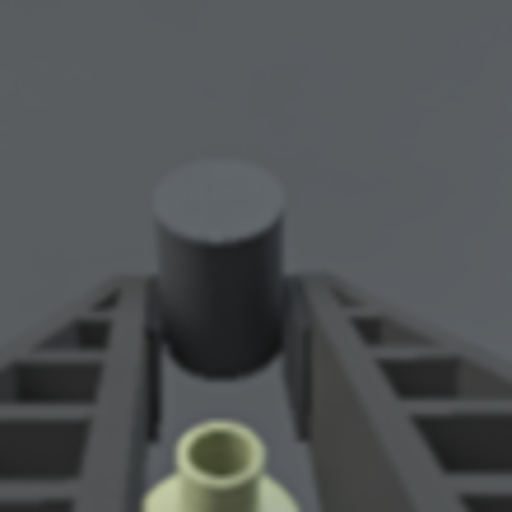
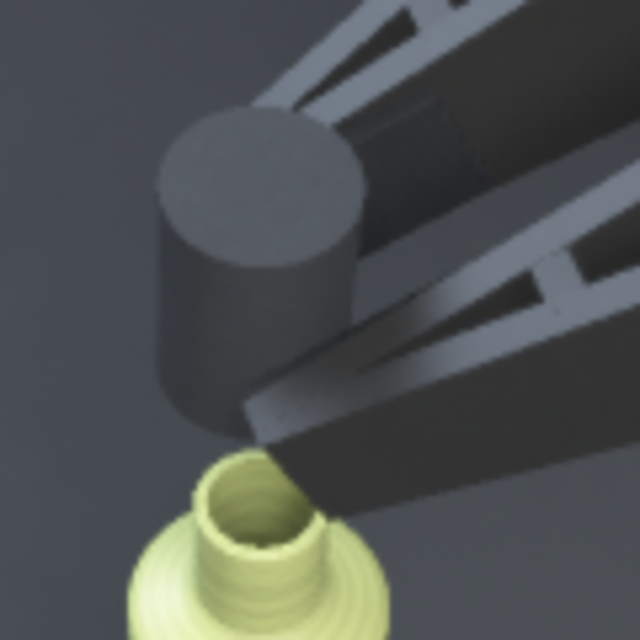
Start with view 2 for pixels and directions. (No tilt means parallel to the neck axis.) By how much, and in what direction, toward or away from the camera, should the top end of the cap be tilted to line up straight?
2° away from the camera
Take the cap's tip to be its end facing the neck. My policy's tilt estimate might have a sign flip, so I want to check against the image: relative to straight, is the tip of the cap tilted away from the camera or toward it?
The tip is tilted away from the camera.
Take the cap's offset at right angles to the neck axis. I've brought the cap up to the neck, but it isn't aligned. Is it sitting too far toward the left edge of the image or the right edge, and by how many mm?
The left edge, 1.1 mm
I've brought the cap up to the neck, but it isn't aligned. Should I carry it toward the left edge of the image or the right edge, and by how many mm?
The right edge, 1.1 mm
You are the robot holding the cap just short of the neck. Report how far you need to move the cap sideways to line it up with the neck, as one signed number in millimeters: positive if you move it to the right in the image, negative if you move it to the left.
+1.1 mm
